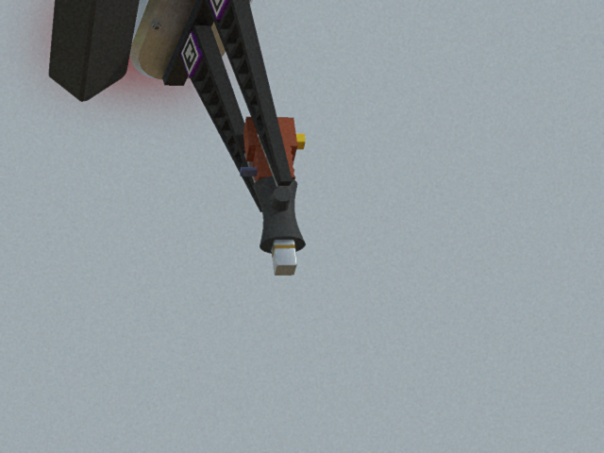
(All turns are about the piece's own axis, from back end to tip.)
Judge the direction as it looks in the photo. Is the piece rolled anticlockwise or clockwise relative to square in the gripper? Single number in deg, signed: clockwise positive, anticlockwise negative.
-15.2
